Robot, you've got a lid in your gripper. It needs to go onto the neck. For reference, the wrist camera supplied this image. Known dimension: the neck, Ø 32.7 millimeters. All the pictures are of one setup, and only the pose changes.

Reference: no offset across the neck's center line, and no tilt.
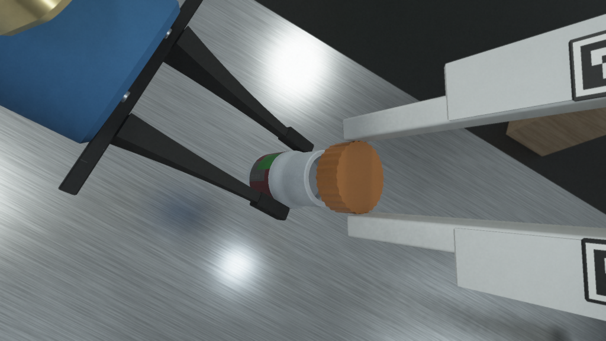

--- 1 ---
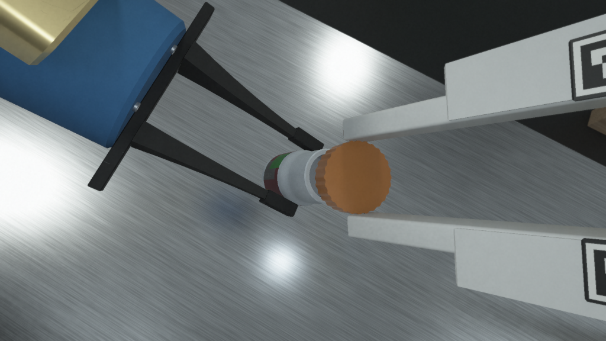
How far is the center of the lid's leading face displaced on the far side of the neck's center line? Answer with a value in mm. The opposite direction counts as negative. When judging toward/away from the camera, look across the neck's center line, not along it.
1.8
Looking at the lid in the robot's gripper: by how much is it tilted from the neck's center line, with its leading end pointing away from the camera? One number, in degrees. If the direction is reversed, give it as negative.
13

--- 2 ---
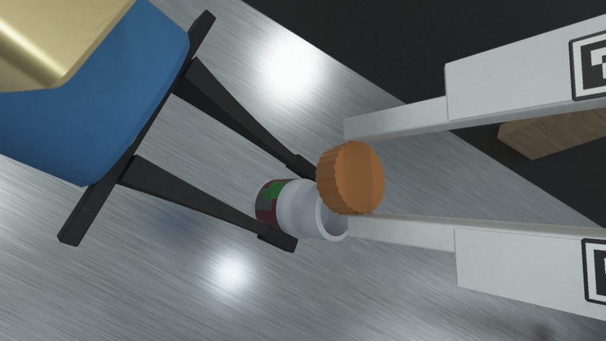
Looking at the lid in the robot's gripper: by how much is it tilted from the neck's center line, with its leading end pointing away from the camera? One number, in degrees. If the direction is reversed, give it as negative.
5

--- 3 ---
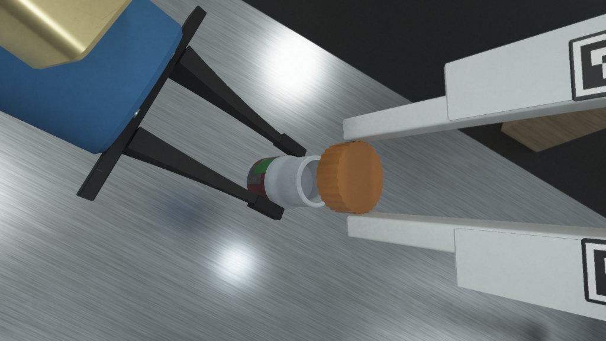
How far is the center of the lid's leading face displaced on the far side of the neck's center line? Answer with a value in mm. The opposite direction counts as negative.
-7.2
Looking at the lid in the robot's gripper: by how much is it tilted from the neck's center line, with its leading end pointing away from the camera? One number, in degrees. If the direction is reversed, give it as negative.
-1

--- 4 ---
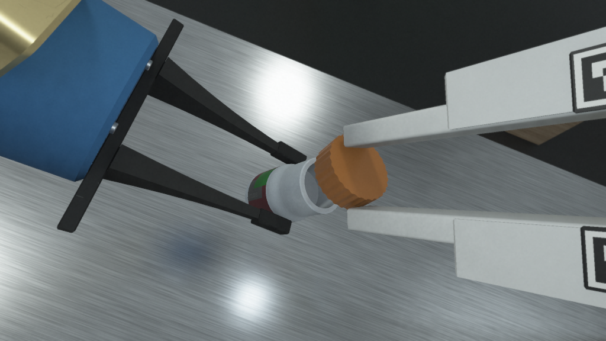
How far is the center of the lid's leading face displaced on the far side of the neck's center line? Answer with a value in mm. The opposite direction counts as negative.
2.3
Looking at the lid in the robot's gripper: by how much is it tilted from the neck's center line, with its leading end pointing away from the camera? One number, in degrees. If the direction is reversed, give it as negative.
3

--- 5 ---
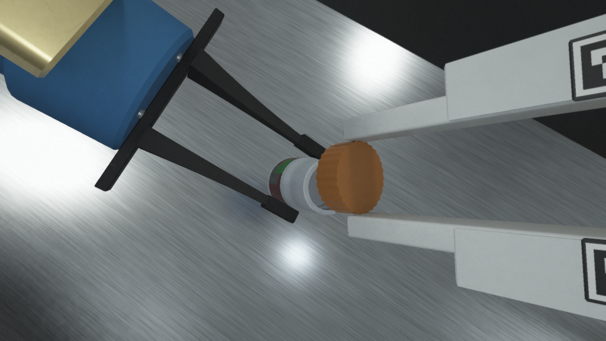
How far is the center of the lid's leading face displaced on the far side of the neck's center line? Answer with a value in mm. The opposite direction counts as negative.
-0.8
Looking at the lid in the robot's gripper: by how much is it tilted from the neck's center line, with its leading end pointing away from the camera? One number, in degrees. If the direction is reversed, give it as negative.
-15

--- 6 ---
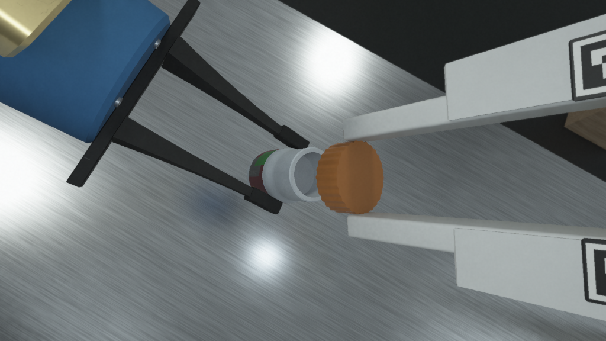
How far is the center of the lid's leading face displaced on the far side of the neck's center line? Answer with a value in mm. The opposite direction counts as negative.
3.8
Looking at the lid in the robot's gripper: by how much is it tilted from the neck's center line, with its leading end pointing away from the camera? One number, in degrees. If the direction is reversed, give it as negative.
-8

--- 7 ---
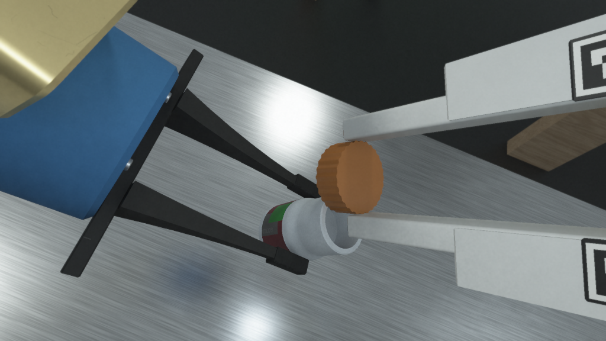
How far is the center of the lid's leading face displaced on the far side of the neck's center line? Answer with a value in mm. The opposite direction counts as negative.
2.5
